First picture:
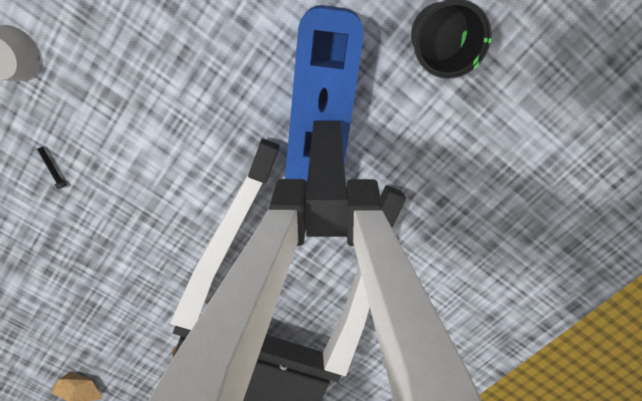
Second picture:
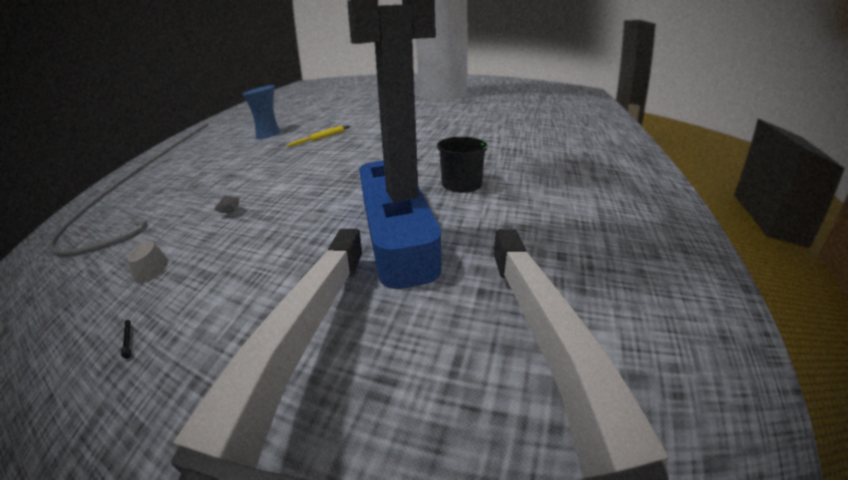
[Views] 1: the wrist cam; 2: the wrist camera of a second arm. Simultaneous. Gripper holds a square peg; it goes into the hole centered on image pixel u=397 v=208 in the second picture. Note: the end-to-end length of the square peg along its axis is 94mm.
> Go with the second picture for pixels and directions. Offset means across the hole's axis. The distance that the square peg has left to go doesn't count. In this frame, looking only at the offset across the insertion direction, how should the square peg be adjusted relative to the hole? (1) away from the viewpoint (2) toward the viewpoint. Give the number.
2
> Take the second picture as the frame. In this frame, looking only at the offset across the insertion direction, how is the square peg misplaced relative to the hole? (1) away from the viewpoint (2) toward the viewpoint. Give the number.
1
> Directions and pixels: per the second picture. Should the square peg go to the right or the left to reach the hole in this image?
The left
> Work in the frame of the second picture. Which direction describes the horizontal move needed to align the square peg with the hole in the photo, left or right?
Left
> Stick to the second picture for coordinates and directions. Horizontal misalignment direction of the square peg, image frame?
right
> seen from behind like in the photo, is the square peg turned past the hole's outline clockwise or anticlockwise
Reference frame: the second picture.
anticlockwise
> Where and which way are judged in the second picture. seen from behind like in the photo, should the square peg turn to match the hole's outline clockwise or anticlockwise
clockwise
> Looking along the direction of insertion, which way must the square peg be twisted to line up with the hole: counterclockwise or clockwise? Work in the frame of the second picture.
clockwise
